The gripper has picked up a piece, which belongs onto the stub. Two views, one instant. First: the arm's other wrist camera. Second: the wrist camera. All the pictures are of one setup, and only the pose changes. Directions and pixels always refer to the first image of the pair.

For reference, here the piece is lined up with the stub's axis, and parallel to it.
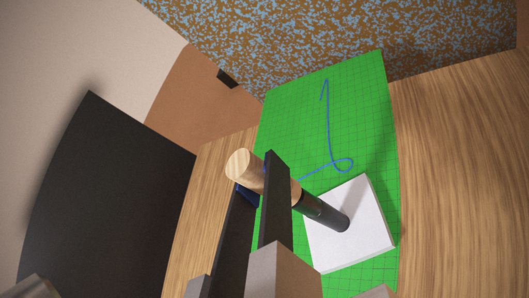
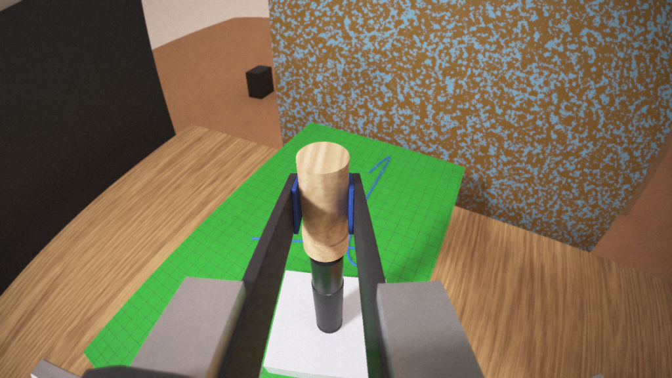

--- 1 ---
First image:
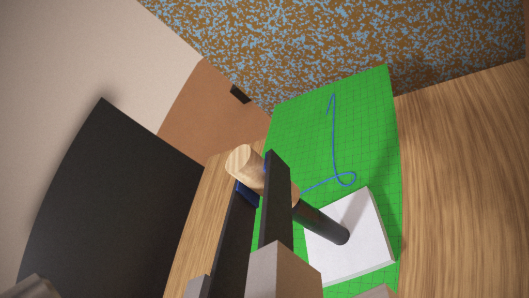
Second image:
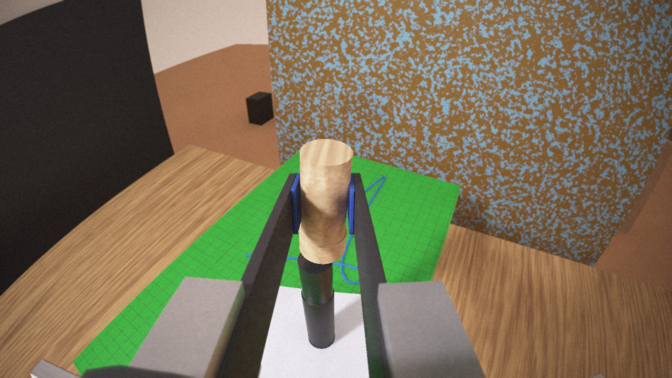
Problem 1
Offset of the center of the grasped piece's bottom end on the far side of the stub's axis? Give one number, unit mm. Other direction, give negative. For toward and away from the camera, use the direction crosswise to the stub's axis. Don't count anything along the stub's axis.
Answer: -2
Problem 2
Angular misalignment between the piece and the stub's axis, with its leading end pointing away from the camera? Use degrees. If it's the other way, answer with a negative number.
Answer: 2
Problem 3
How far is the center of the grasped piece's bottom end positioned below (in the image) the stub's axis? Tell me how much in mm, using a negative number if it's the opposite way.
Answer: -4
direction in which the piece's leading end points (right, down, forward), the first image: [0.60, 0.55, 0.58]

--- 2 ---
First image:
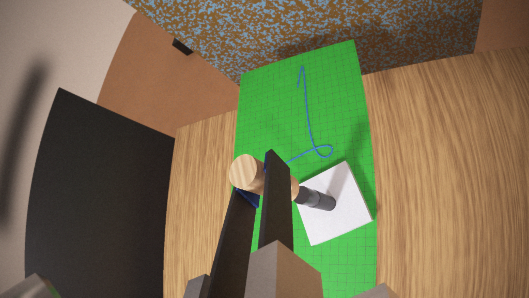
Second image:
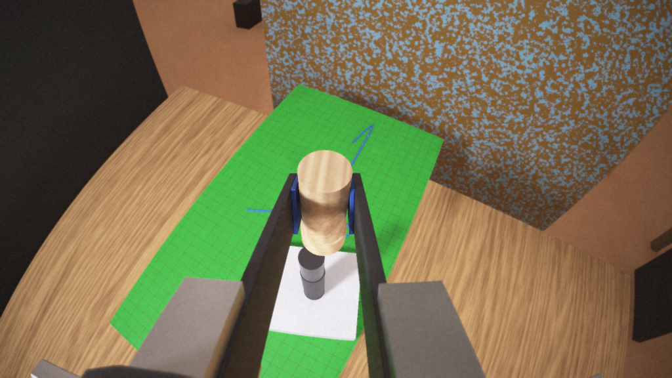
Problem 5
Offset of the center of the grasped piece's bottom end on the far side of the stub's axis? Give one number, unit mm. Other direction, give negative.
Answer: -11
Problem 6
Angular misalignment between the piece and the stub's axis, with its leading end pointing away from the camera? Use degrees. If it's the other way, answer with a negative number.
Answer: -2
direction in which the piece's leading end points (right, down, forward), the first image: [0.54, 0.33, 0.78]
